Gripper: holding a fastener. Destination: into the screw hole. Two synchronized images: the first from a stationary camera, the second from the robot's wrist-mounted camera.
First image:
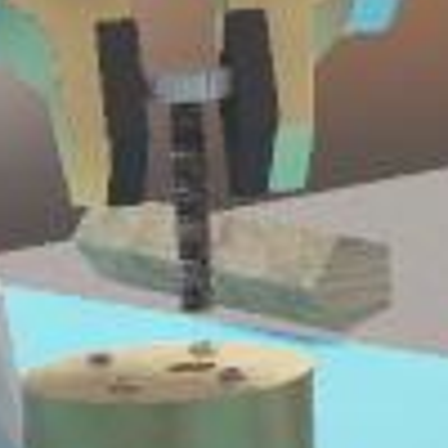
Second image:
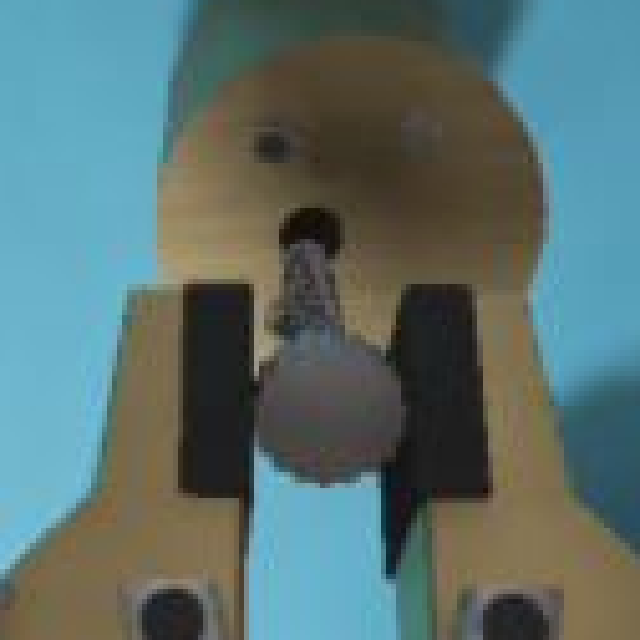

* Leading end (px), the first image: (197, 311)
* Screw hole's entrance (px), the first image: (192, 367)
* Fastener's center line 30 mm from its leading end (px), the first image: (186, 87)
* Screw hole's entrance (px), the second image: (311, 237)
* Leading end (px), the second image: (305, 264)
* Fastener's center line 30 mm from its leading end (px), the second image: (327, 406)
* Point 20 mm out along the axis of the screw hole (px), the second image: (326, 316)
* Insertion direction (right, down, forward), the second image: [0.02, -0.41, 0.91]
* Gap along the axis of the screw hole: 7.5 mm
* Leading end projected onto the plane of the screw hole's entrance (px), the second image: (300, 237)
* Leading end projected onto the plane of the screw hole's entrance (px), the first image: (200, 366)
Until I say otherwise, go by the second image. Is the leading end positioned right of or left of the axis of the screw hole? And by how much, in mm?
Left, 1.1 mm
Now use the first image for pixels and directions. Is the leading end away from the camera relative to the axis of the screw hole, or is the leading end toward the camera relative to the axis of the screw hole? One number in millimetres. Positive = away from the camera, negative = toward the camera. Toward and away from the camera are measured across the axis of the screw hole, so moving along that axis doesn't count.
+0.1
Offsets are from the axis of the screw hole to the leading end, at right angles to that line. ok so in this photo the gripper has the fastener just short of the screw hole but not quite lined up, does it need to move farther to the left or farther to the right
farther to the left
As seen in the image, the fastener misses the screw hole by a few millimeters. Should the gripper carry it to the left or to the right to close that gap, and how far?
To the left, 1.1 mm
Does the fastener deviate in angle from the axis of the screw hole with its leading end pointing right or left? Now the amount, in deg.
0 degrees
